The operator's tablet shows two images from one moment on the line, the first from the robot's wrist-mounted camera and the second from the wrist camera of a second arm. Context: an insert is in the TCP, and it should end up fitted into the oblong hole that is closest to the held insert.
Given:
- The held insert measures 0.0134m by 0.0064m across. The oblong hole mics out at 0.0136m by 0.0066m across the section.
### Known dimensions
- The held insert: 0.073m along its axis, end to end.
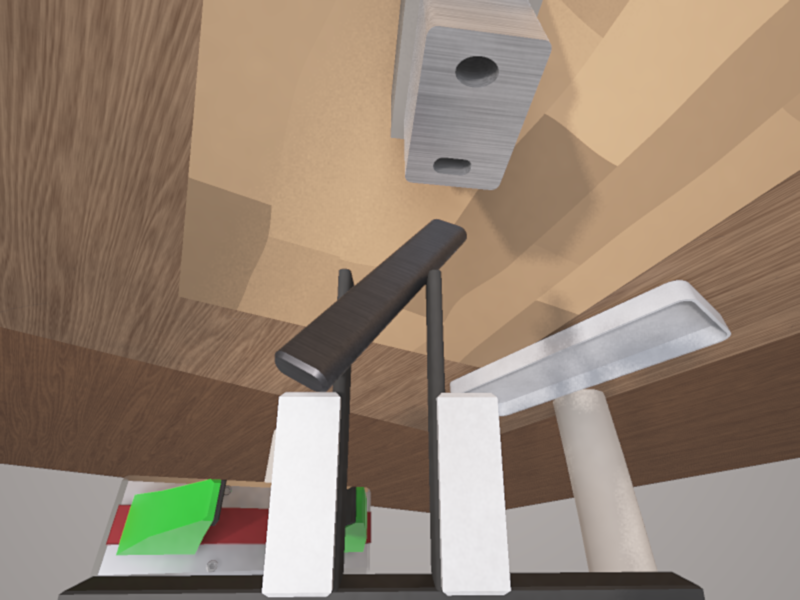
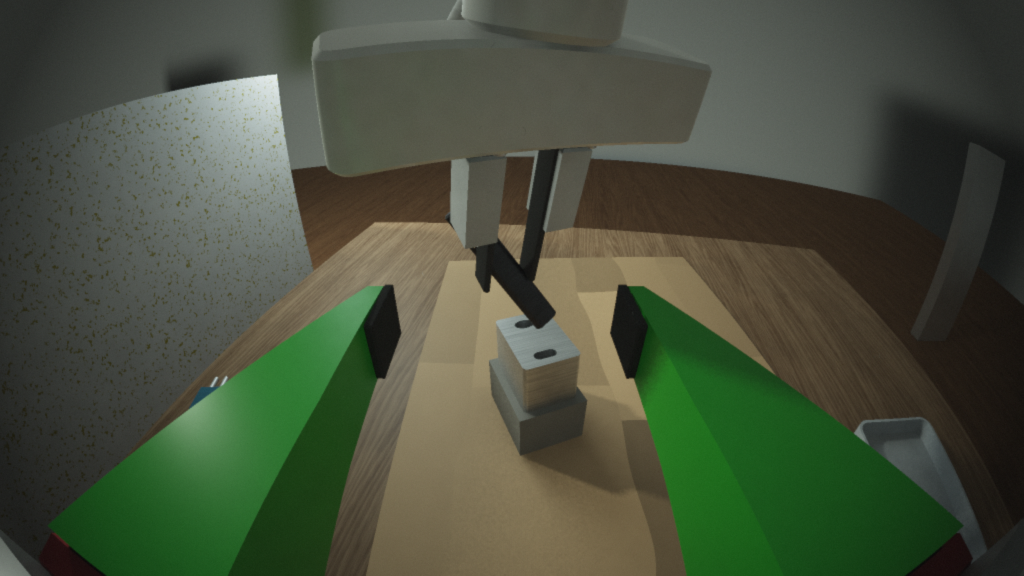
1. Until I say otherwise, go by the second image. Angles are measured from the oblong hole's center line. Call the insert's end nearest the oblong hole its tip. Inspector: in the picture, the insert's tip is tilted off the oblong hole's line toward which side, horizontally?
Right
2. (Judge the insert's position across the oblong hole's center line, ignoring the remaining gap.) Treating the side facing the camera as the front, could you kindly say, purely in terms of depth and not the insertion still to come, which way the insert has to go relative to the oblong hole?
Toward the back
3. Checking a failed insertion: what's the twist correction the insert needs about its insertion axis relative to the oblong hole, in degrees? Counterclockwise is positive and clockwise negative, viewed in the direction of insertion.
-5°
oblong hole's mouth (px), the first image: [452, 166]
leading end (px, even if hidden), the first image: [448, 230]
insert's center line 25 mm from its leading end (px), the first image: [412, 265]
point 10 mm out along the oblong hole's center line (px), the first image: [454, 184]
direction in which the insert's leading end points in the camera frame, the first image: [0.49, -0.50, 0.71]
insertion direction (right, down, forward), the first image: [-0.01, -0.81, 0.59]
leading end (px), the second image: [546, 320]
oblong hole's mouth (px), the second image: [545, 354]
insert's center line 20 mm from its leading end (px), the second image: [523, 292]
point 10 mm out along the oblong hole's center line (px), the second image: [545, 339]
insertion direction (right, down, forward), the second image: [0.03, 0.87, 0.50]
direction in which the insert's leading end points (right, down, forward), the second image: [0.59, 0.72, 0.37]
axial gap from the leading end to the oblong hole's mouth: 26.5 mm
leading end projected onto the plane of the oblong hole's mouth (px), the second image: [545, 360]
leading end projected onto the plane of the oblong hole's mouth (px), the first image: [442, 178]
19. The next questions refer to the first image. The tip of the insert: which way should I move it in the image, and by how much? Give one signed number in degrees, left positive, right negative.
25°
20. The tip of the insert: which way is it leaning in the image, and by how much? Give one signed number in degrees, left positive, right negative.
-25°
